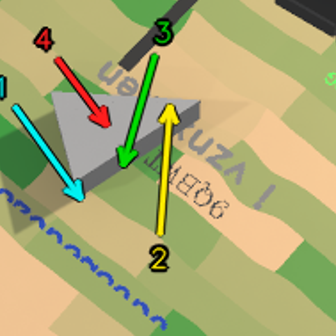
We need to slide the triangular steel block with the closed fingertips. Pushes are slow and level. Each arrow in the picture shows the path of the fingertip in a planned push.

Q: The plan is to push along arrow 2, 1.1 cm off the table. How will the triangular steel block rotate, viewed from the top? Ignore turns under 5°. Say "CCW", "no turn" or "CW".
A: CCW
